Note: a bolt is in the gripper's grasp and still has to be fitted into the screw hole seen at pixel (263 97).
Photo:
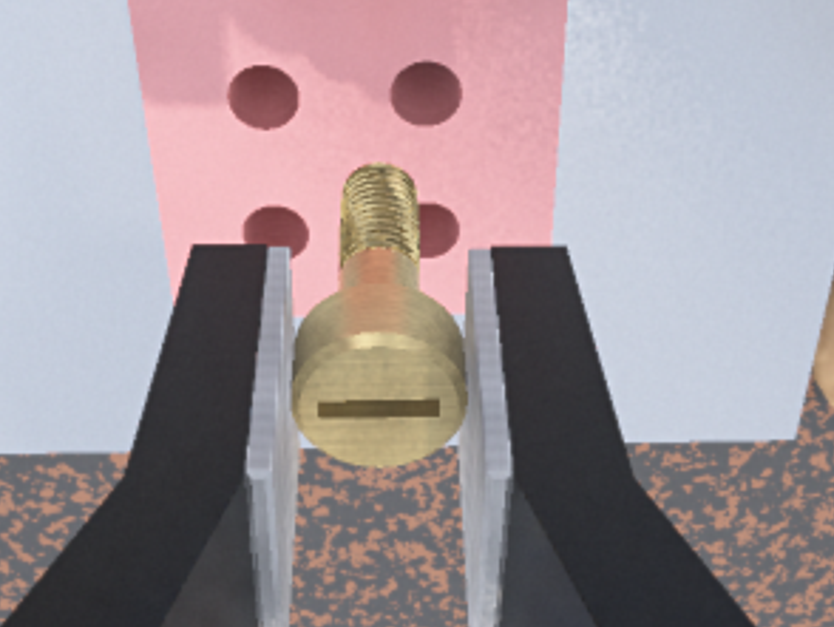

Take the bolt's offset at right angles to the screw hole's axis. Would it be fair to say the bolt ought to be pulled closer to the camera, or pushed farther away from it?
pushed
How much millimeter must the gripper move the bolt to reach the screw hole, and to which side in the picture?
13 mm to the left
